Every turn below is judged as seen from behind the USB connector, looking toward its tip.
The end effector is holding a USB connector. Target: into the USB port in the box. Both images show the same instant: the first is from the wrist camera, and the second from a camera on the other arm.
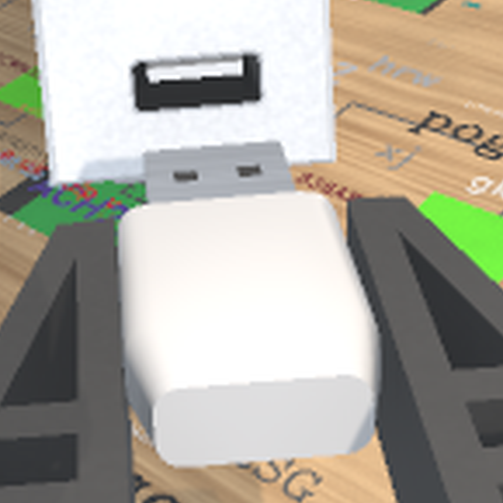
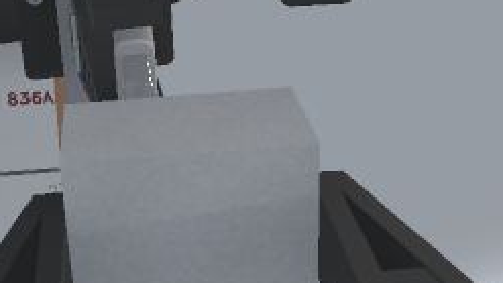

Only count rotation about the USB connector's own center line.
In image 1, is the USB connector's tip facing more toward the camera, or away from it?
away
